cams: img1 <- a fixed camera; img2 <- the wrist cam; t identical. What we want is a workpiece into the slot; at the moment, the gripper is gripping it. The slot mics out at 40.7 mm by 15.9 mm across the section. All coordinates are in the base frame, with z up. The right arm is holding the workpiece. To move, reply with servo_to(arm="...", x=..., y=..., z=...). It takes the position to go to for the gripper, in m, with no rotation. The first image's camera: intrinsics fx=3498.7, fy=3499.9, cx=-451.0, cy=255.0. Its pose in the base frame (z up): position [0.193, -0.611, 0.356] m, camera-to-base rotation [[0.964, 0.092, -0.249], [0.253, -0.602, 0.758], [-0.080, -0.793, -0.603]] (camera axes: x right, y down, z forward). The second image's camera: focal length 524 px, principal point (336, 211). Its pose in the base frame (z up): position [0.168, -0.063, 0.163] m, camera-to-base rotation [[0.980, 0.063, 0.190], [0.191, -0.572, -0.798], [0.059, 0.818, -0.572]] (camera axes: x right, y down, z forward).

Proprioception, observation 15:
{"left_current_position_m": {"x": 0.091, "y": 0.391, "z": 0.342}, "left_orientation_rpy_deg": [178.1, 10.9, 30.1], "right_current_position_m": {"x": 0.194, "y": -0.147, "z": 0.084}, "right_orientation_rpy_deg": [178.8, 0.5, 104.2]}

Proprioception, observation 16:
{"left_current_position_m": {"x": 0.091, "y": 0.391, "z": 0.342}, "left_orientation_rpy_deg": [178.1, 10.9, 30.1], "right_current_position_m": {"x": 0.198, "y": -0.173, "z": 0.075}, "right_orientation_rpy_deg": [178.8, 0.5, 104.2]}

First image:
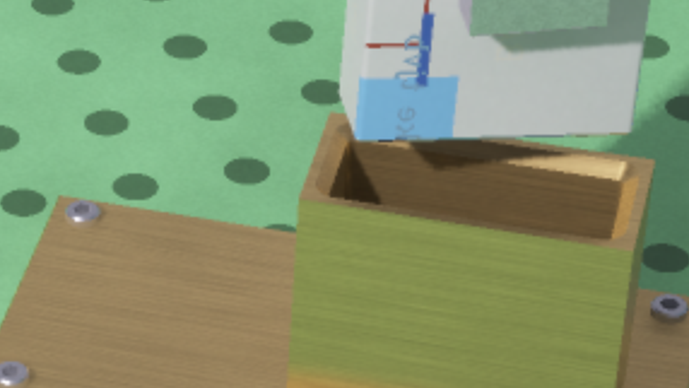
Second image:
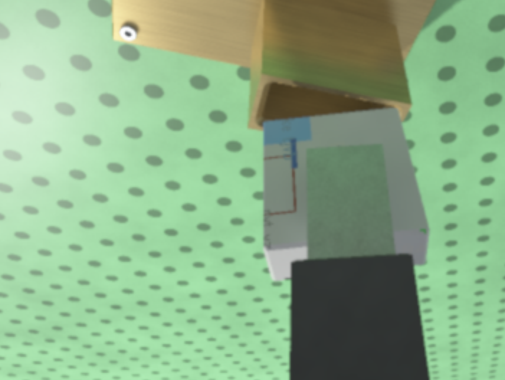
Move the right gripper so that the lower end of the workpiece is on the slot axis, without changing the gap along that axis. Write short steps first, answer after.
Now at {"x": 0.198, "y": -0.173, "z": 0.075}
Move by {"x": 0.000, "y": -0.003, "z": 0.000}
x: 0.198 + 0.000 = 0.198
y: -0.173 - 0.003 = -0.176
z: 0.075 + 0.000 = 0.075
Final answer: servo_to(arm="right", x=0.198, y=-0.176, z=0.075)
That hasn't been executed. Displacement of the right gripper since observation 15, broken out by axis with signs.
{"x": 0.004, "y": -0.026, "z": -0.009}
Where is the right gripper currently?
{"x": 0.198, "y": -0.173, "z": 0.075}
